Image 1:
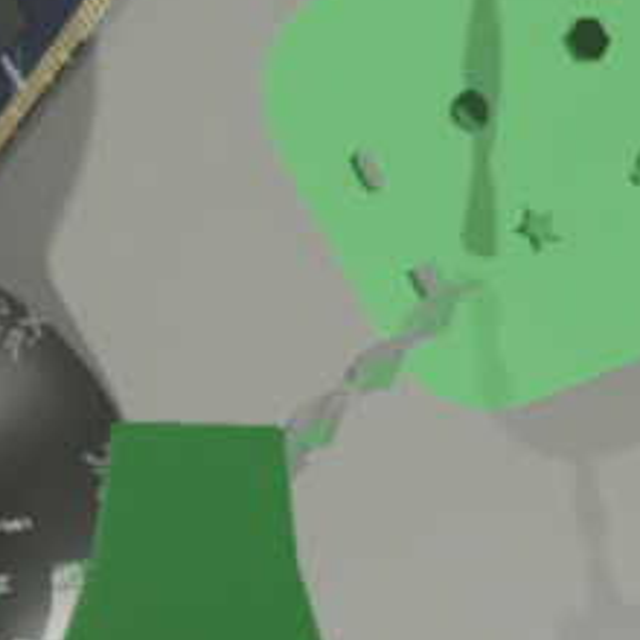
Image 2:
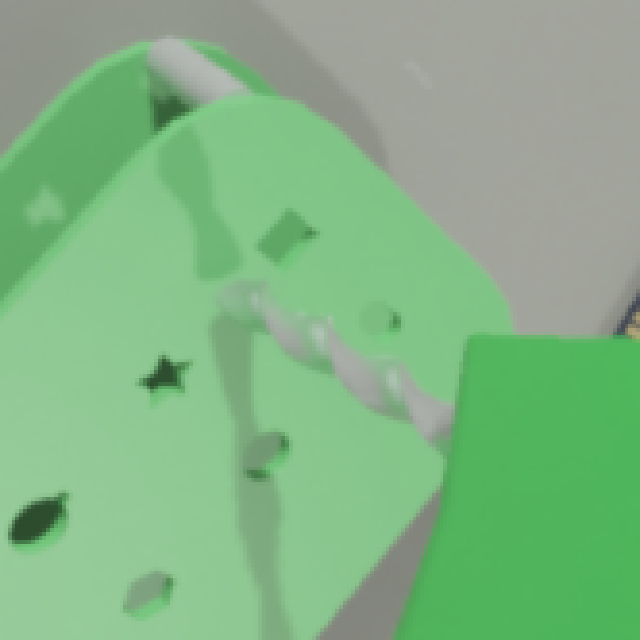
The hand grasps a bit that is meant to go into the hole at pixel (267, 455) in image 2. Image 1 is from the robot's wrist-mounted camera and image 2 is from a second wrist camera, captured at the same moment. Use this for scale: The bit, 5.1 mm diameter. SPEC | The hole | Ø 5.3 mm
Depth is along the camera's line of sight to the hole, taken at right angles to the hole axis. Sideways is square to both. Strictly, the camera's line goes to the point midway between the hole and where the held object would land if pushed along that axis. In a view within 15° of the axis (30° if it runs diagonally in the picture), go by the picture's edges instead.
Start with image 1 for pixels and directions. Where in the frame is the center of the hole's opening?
(468, 110)
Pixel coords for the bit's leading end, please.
(470, 283)
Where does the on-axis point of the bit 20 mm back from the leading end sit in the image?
(388, 359)
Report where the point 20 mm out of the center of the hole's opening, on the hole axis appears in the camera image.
(386, 150)
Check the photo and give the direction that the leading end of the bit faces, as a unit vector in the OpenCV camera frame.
[0.62, -0.39, 0.68]
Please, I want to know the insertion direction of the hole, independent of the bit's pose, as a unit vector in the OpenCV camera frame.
[0.61, -0.26, 0.75]
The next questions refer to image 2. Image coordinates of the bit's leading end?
(236, 292)
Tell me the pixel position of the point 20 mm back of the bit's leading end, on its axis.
(335, 353)
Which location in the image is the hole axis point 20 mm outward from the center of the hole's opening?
(362, 553)
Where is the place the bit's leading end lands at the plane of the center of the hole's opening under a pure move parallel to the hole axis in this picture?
(226, 282)
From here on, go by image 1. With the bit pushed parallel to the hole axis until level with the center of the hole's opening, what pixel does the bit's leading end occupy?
(478, 278)
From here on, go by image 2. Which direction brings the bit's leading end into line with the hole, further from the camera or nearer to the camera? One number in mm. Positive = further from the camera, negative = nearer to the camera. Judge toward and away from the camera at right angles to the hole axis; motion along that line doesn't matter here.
19.9
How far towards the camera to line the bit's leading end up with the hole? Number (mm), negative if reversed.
-19.9
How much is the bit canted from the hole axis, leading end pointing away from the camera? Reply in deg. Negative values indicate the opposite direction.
7
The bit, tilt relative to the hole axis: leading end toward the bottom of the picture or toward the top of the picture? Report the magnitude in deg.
5° down
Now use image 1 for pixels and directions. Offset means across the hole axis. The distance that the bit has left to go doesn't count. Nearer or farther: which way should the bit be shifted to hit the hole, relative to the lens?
Nearer
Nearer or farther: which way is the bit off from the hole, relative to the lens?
Farther
